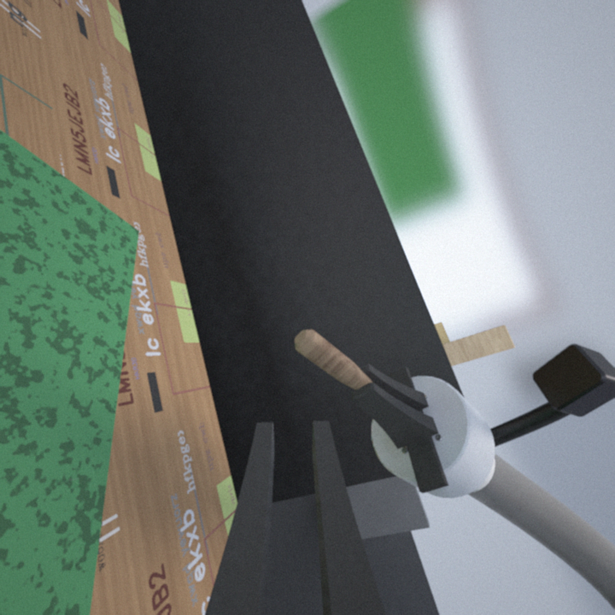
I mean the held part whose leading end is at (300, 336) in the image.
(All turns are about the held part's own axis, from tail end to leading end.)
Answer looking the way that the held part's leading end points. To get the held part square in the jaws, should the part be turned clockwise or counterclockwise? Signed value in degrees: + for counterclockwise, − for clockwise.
19
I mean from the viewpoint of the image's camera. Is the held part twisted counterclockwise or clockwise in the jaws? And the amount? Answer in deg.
19 degrees counterclockwise
